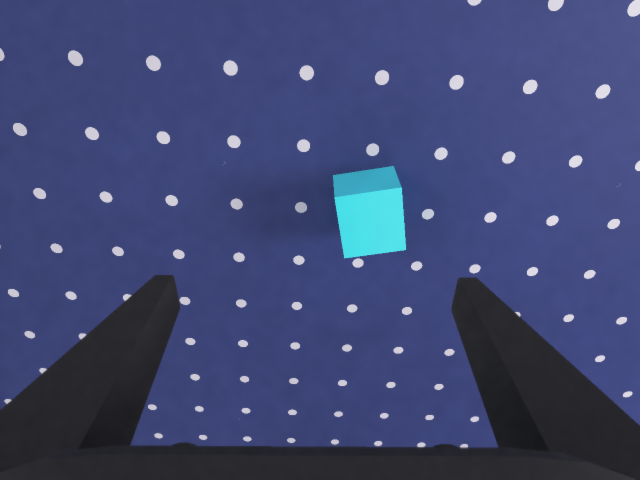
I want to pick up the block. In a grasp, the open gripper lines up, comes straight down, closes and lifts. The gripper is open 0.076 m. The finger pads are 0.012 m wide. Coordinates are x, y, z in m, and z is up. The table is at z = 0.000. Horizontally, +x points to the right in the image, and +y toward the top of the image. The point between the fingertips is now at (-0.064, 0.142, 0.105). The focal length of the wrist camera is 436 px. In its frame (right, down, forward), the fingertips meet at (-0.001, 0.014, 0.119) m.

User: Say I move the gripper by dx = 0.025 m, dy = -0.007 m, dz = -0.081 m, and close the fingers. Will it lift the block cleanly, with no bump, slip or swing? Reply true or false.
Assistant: false

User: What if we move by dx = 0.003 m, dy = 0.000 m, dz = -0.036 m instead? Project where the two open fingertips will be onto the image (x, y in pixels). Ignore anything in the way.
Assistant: (213, 225) and (434, 227)

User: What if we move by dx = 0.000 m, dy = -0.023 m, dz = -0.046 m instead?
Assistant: (219, 263) and (414, 265)
